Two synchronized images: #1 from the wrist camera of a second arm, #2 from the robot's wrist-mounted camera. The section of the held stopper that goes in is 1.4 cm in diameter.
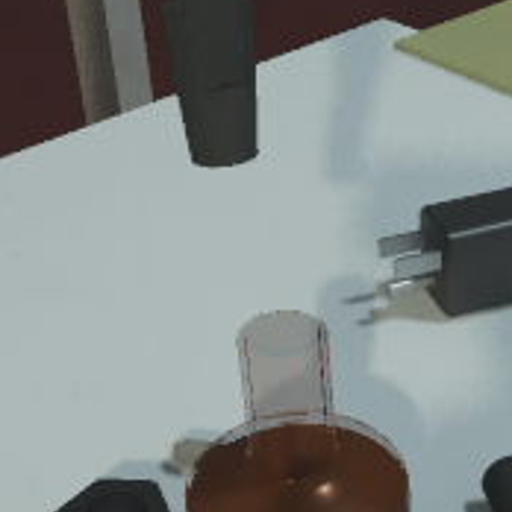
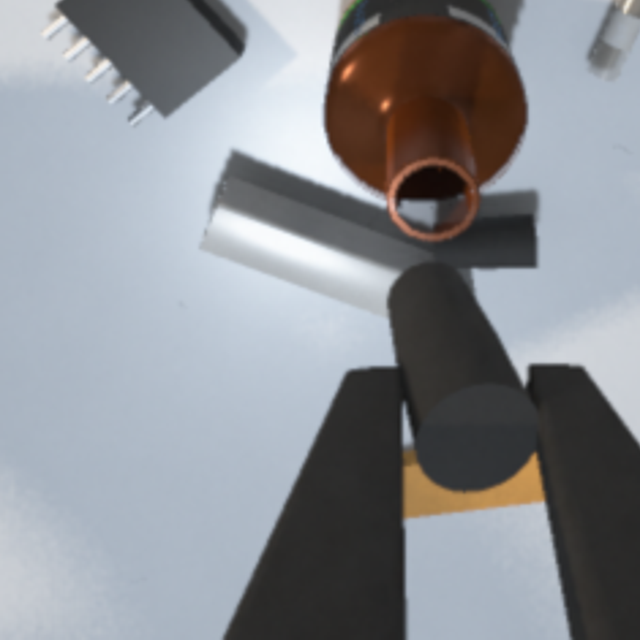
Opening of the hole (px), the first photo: (282, 334)
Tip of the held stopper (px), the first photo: (224, 157)
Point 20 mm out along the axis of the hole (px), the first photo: (273, 246)
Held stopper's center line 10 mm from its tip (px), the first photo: (218, 102)
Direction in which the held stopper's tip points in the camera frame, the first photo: [0.09, 0.94, 0.33]
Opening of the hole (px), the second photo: (433, 199)
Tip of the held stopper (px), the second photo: (427, 298)
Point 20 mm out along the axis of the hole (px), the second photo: (438, 259)
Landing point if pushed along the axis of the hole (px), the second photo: (418, 165)
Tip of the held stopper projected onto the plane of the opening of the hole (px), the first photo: (246, 346)

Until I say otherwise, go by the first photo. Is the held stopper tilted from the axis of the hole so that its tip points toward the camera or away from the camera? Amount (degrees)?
Toward, 10 degrees

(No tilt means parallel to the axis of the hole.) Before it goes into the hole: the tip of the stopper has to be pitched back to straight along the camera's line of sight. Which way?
Away from the lens

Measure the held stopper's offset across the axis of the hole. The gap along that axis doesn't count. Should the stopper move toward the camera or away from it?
away

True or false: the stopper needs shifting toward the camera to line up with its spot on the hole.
False

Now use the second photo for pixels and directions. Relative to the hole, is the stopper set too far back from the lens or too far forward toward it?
Too far forward toward the lens, 7.3 mm.
